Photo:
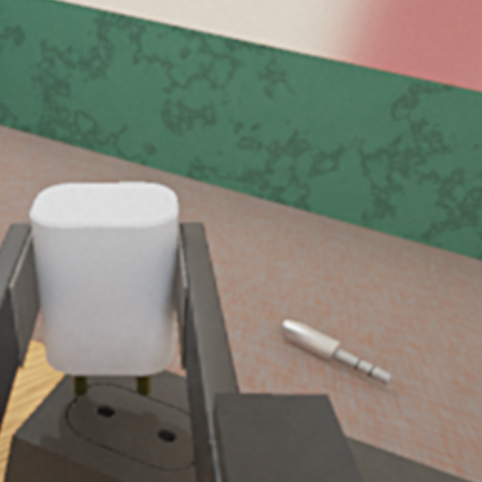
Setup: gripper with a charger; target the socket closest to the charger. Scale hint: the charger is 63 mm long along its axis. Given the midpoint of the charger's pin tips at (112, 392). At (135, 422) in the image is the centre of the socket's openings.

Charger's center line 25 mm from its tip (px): (109, 324)
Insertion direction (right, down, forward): [-0.22, 0.93, 0.31]
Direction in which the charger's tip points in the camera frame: [0.03, 0.88, 0.47]
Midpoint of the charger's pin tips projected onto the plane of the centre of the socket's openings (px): (110, 400)
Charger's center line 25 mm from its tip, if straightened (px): (130, 318)
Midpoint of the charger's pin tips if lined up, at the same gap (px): (138, 414)

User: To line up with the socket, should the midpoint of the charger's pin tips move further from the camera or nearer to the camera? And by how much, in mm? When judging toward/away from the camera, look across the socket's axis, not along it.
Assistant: 7.7 mm nearer

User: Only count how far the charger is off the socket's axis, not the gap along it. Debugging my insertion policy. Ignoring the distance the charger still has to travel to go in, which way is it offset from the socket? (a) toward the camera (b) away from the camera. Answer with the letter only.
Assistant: b

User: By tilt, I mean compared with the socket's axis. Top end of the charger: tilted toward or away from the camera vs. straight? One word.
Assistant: toward

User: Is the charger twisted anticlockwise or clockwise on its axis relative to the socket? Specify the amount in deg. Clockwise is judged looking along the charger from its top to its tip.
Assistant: 17° anticlockwise

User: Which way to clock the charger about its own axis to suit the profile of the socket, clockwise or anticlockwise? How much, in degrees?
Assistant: 17° clockwise
